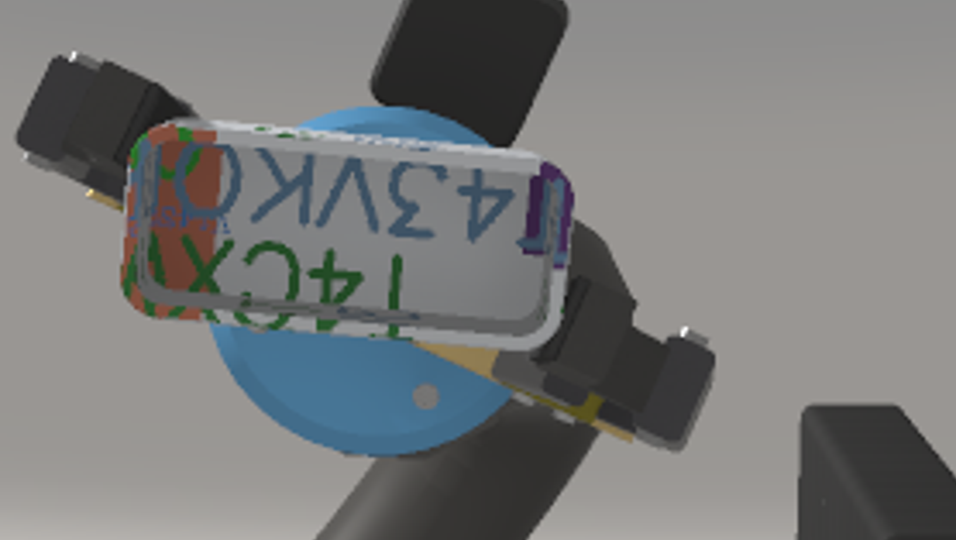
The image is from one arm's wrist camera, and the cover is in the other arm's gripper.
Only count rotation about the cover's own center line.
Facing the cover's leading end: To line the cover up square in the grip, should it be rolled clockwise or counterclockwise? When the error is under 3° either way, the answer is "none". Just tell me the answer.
clockwise
